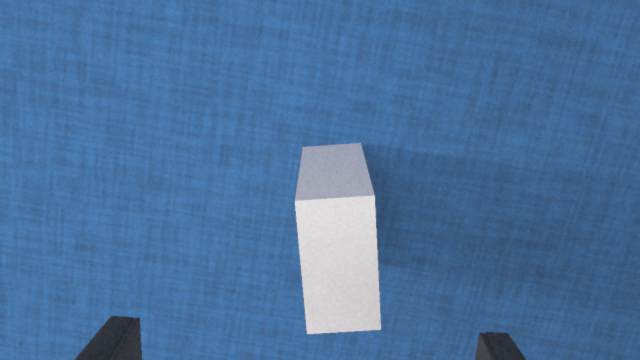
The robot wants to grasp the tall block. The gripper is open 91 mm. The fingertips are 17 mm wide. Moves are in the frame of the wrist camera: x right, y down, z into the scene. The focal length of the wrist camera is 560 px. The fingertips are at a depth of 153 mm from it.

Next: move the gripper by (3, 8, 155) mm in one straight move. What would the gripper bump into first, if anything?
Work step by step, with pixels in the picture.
Path of the gripper's tip: (308, 351) to (319, 280)
Height above the table: 191 mm to 46 mm
Nothing is in the way.
Answer: Nothing

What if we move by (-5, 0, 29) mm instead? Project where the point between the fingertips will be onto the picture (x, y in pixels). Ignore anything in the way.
(295, 324)
